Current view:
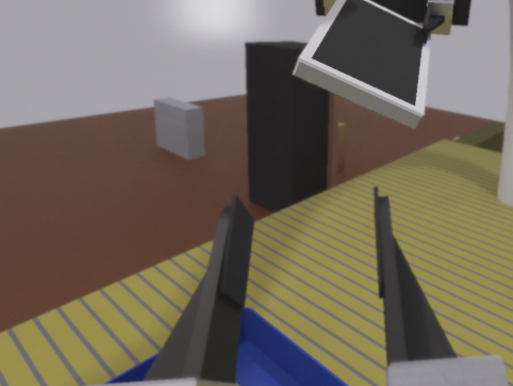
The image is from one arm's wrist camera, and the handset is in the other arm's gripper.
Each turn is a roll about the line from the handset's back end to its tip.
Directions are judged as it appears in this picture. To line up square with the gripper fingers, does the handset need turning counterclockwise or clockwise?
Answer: Counterclockwise
